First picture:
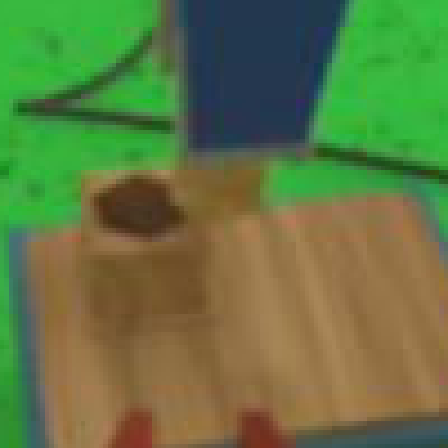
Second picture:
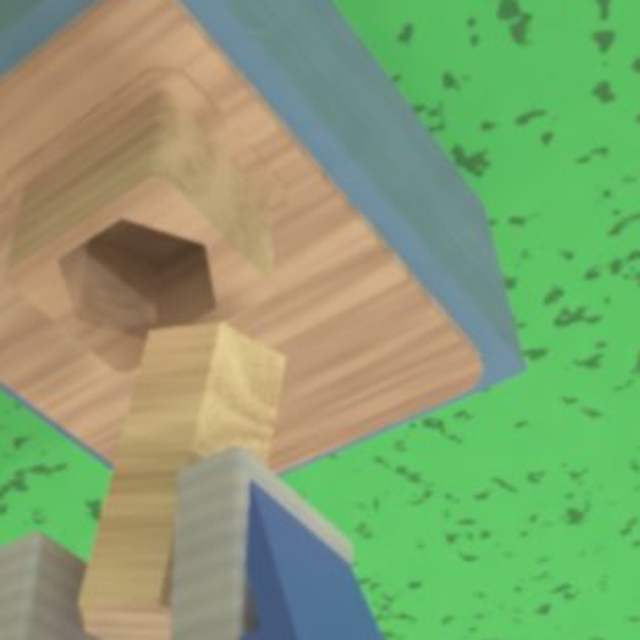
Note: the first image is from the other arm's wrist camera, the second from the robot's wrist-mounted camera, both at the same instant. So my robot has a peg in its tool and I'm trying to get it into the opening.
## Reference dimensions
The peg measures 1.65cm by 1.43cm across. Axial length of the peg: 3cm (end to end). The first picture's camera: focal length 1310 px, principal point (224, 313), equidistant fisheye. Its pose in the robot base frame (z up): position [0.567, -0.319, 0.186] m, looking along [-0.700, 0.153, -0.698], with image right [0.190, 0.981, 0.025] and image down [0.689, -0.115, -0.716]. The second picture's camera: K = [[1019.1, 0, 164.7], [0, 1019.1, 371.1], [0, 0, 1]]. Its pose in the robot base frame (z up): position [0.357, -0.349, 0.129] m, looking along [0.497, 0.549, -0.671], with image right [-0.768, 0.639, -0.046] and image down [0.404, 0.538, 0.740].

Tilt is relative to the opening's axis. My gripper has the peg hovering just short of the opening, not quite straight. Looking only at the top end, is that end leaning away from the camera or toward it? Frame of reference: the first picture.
Toward the camera.
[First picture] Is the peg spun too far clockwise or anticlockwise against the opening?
clockwise
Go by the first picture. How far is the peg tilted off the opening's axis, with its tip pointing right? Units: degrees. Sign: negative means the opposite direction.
-5
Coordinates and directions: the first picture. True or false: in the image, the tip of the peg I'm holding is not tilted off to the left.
False
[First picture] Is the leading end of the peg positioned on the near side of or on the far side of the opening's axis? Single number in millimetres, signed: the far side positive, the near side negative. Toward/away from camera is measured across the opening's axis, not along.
2.5
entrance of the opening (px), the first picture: (141, 206)
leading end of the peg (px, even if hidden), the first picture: (215, 187)
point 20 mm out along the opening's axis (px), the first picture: (139, 104)
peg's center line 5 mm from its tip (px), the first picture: (218, 168)
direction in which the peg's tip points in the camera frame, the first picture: [-0.11, 0.53, 0.84]
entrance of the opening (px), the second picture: (138, 283)
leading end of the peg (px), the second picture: (215, 360)
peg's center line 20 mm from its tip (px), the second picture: (177, 532)
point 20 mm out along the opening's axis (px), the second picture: (124, 438)
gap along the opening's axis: 1.9 mm
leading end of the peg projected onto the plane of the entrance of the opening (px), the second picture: (215, 347)
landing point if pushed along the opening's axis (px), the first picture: (215, 196)
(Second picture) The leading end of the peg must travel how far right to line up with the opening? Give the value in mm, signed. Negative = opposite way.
-8.3
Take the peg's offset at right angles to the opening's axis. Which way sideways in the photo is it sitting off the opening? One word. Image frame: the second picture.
right
